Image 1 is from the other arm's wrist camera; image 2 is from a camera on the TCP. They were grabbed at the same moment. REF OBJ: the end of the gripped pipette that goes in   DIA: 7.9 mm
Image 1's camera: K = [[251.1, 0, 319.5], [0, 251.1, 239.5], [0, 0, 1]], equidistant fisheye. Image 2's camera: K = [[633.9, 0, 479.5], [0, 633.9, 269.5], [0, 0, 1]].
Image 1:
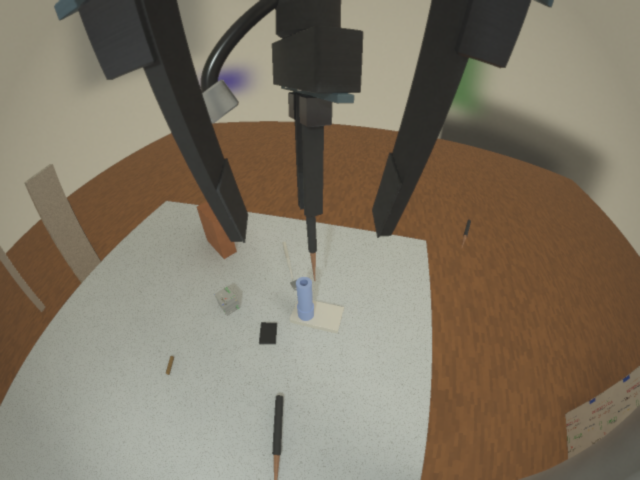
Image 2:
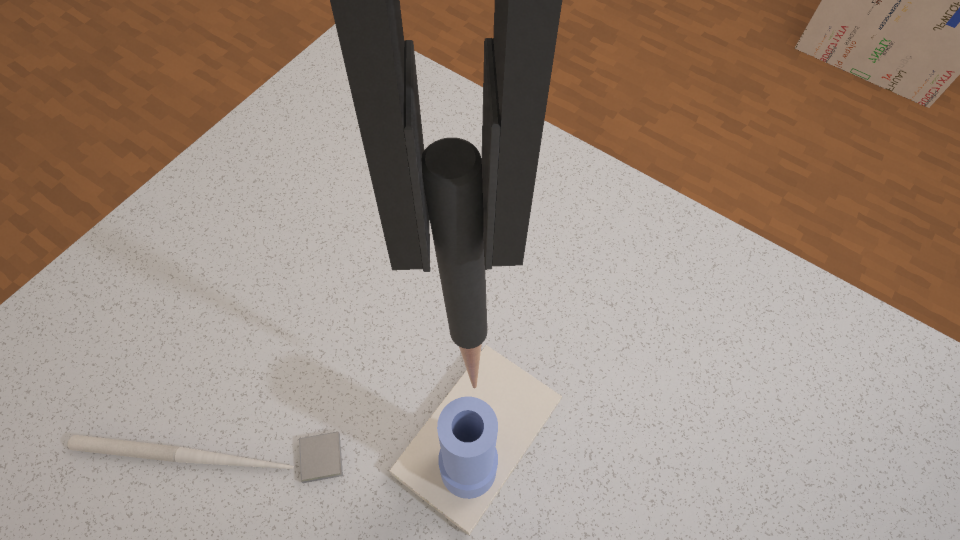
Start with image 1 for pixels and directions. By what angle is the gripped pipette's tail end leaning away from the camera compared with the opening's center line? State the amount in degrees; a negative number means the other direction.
2
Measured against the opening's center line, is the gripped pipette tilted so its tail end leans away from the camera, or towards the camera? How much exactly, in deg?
away, 2°
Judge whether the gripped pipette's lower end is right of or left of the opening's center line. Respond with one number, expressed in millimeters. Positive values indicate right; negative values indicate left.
14.2
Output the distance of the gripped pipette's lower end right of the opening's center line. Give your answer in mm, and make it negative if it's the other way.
14.2
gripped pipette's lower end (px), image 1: (314, 281)
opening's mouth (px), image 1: (303, 282)
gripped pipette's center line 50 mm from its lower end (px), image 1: (312, 252)
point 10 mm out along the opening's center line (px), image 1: (303, 277)
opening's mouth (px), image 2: (467, 426)
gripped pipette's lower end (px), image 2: (474, 386)
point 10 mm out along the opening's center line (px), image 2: (467, 418)
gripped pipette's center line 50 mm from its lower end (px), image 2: (469, 334)
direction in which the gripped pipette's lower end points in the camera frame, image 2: [0.02, 0.45, 0.89]
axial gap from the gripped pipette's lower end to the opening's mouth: 0.2 mm
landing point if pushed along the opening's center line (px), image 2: (474, 386)
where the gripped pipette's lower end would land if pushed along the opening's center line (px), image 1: (314, 281)
